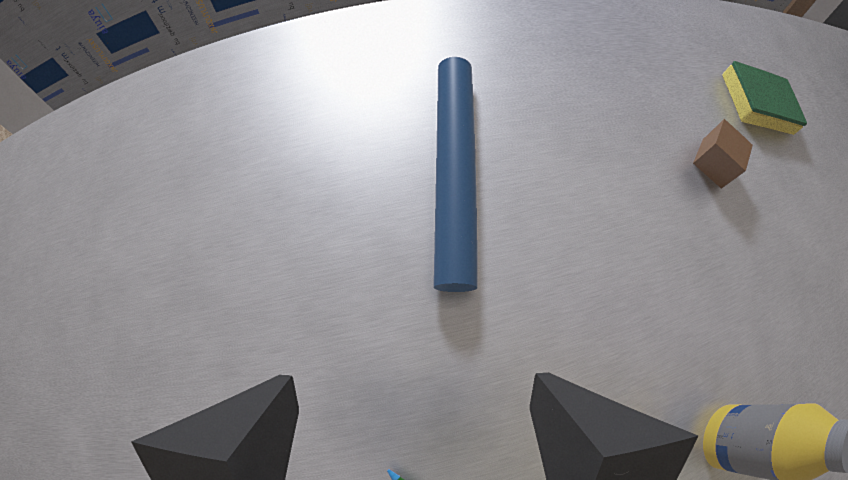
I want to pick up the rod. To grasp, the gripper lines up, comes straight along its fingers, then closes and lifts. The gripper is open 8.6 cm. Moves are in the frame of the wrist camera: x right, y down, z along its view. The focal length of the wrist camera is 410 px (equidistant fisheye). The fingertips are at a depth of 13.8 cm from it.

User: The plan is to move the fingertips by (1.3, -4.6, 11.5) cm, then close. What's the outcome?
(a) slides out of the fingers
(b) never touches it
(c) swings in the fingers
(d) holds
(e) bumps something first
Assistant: d

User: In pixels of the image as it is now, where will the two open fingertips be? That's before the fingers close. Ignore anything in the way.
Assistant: (370, 255) and (507, 254)

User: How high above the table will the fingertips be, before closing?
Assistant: 0.9 cm

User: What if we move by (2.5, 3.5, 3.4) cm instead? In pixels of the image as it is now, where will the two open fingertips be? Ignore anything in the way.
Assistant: (376, 439) and (559, 429)

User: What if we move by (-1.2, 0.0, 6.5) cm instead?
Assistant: (311, 347) and (478, 347)

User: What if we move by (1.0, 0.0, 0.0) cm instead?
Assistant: (321, 394) and (556, 388)

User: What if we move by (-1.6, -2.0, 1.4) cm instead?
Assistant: (265, 329) and (485, 331)
